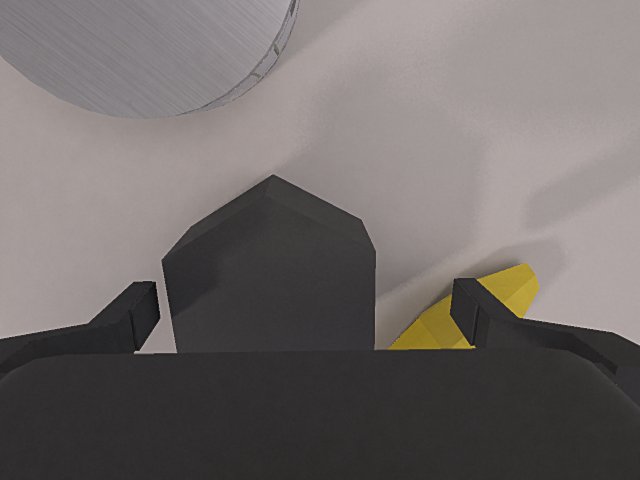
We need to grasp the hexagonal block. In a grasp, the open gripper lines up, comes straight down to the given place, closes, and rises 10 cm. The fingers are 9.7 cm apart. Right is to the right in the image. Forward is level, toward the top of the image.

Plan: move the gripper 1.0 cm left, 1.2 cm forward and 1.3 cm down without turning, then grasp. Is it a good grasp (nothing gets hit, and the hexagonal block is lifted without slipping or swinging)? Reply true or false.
true
